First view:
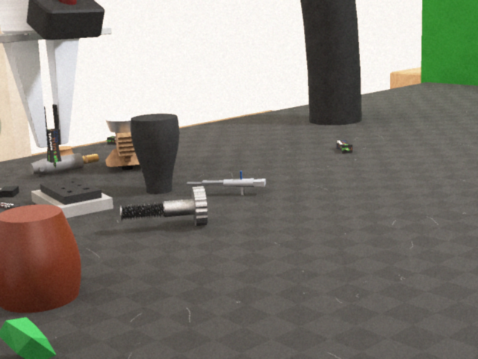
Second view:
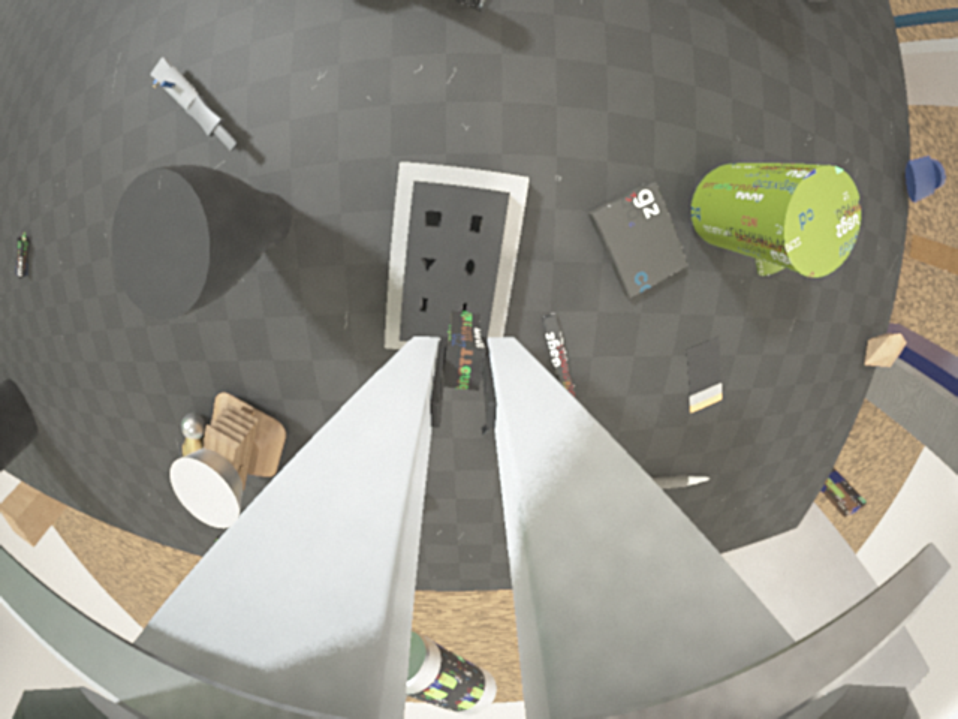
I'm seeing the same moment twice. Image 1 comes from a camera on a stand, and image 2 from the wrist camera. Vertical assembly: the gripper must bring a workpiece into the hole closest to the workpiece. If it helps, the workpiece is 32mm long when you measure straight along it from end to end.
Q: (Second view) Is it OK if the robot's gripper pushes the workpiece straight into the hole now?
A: Yes. It's lined up and straight, so guide it straight in.
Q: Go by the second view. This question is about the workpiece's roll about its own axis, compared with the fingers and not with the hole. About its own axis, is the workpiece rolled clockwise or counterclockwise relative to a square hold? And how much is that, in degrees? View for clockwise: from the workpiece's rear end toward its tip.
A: Can't tell exactly from this view: somewhere between 30° clockwise and 0°. A closer look or another angle would help.
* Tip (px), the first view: (55, 167)
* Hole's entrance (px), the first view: (56, 184)
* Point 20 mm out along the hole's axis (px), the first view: (54, 161)
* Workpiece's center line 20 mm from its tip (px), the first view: (52, 143)
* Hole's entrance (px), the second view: (464, 309)
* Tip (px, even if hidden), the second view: (463, 323)
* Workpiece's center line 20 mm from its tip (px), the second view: (463, 348)
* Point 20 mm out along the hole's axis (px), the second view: (464, 329)
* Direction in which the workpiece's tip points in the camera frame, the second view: [-0.02, -0.41, 0.91]
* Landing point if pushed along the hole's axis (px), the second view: (464, 309)
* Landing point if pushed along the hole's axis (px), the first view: (56, 184)
